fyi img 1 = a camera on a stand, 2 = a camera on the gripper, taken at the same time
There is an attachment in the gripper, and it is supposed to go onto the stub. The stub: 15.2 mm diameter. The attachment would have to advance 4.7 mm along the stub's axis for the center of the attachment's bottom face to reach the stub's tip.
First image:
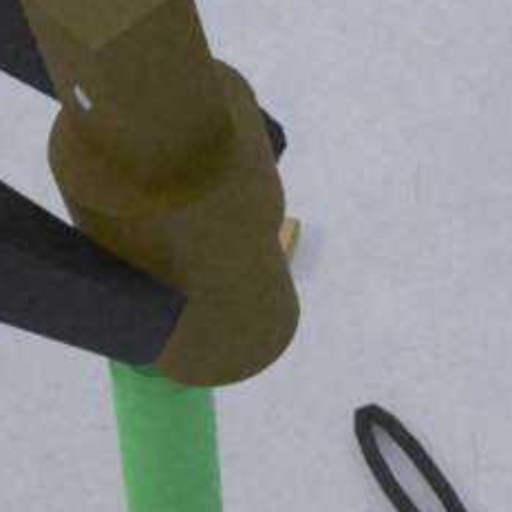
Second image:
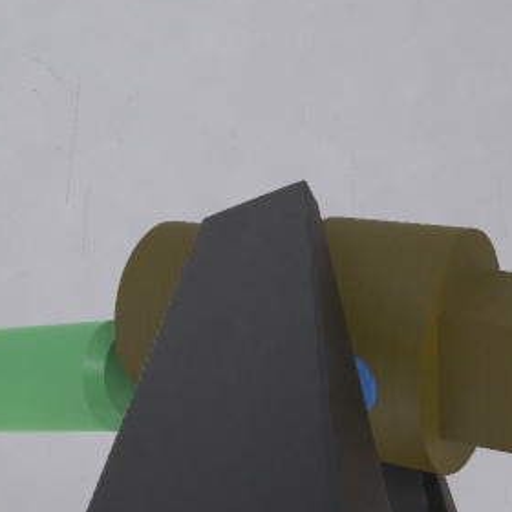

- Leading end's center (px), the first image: [220, 321]
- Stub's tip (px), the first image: [158, 349]
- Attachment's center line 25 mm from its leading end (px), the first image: [181, 213]
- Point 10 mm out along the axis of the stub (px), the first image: [154, 302]
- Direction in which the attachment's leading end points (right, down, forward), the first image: [0.22, 0.58, 0.78]
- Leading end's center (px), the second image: [164, 306]
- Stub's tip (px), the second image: [129, 374]
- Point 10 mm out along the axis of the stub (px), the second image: [190, 372]
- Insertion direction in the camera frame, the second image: [-0.82, 0.12, 0.56]
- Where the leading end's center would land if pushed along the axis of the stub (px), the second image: [137, 309]
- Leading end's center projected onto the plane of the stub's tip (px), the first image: [221, 343]
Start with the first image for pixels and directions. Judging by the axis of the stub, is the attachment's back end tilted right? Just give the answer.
No
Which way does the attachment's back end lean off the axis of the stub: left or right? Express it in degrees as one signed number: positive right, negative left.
-10
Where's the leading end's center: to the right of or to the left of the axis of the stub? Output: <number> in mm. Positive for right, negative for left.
9
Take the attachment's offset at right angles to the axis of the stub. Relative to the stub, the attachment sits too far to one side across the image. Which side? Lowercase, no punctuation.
right
